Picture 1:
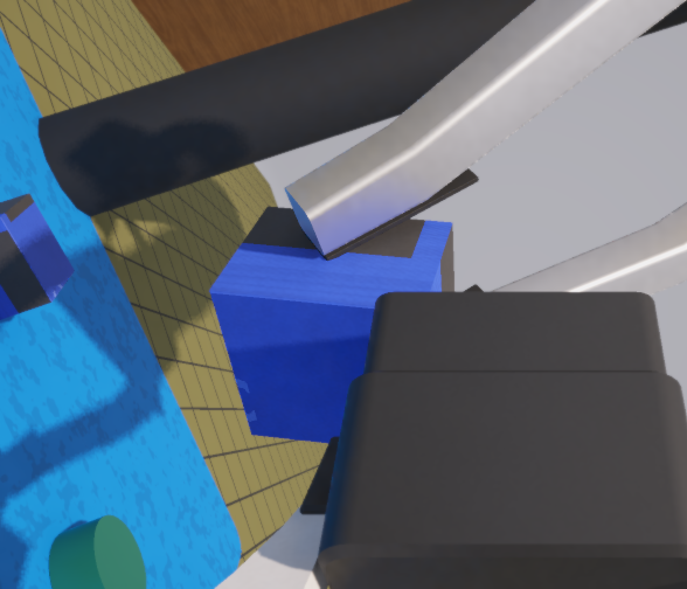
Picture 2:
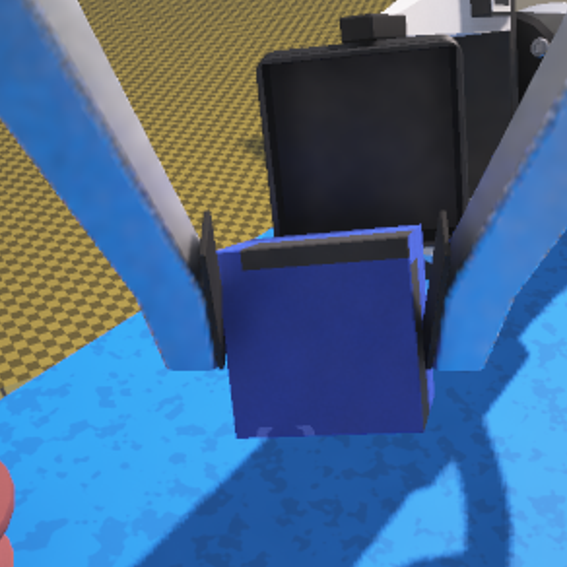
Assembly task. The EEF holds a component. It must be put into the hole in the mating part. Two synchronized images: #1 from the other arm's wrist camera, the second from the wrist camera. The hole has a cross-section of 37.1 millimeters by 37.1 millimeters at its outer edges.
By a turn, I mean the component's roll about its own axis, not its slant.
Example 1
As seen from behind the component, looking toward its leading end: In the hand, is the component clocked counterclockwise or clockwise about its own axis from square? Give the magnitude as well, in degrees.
counterclockwise, 6°

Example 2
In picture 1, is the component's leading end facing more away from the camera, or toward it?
toward

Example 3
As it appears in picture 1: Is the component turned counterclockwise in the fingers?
no

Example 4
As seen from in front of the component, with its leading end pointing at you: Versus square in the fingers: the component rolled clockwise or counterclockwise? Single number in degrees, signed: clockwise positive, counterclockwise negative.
6

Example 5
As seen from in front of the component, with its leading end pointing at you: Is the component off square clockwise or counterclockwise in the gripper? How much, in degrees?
clockwise, 6°
